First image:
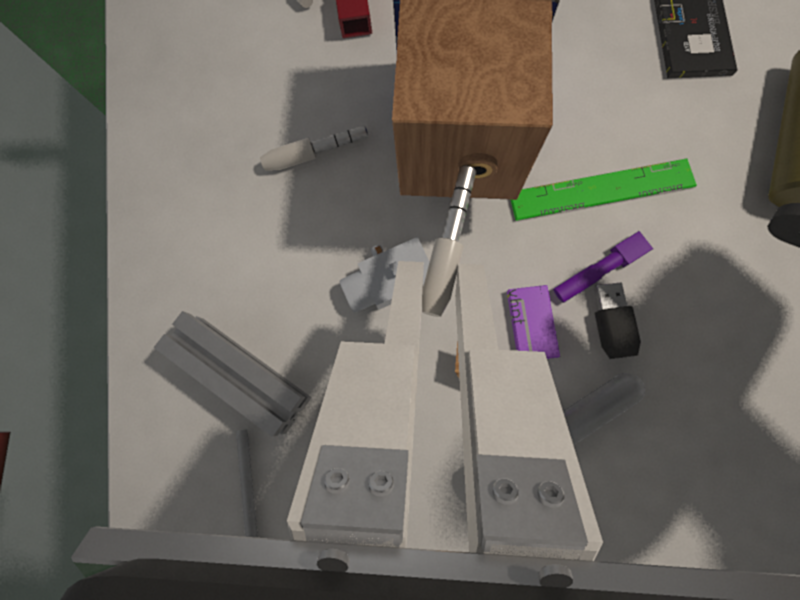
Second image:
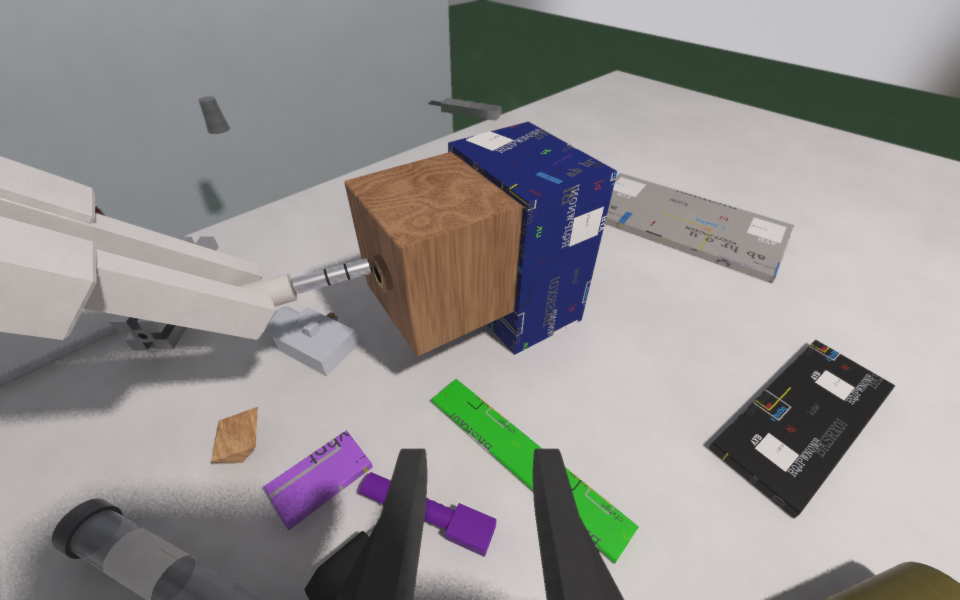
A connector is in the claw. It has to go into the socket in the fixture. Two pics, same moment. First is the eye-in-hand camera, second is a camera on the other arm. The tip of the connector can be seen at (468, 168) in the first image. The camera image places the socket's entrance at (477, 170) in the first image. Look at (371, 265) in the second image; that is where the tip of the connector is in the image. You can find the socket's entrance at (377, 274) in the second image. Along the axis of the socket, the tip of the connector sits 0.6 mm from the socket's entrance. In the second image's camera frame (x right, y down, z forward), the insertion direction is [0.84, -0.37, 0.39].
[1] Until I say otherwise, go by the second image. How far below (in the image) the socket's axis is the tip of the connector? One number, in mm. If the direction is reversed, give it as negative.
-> -4
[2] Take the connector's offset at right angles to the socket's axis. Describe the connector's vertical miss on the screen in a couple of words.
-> Too far up
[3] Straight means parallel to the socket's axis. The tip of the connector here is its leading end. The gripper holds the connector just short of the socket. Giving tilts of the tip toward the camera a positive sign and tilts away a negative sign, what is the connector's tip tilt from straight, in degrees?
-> +11°
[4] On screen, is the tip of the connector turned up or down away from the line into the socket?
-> down
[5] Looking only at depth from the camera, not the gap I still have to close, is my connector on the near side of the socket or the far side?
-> It's on the far side.
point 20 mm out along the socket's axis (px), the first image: (476, 220)
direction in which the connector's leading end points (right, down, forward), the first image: [0.25, -0.96, 0.13]
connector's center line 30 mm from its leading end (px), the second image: (292, 286)
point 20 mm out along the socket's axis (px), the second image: (327, 293)
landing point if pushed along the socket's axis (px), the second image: (372, 264)
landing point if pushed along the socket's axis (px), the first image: (468, 167)
